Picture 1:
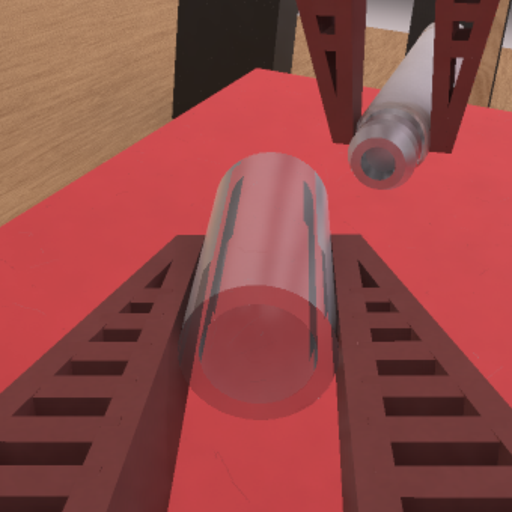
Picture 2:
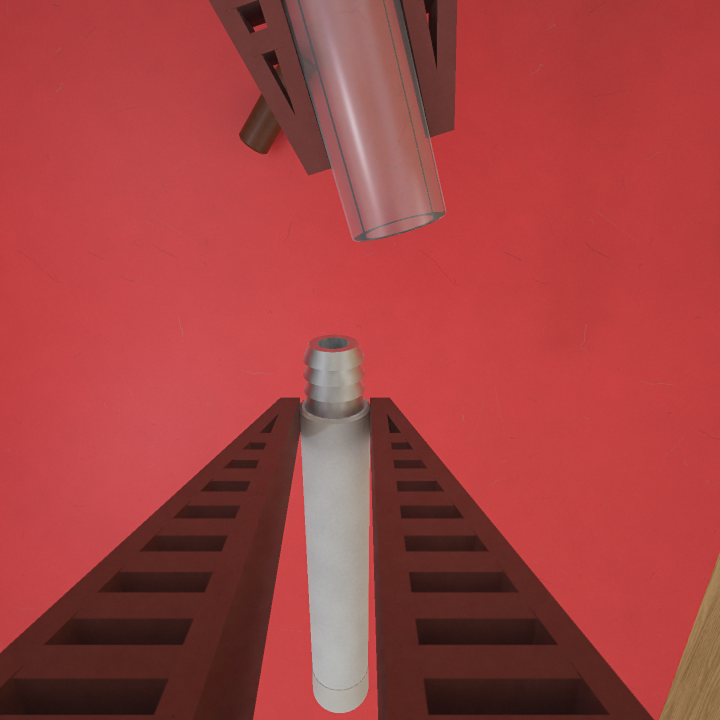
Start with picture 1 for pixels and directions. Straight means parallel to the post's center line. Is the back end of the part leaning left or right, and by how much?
Right, 16°

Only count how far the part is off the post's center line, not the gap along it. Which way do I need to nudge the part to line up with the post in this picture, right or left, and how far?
Right, 13.7 mm

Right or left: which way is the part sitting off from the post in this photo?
left
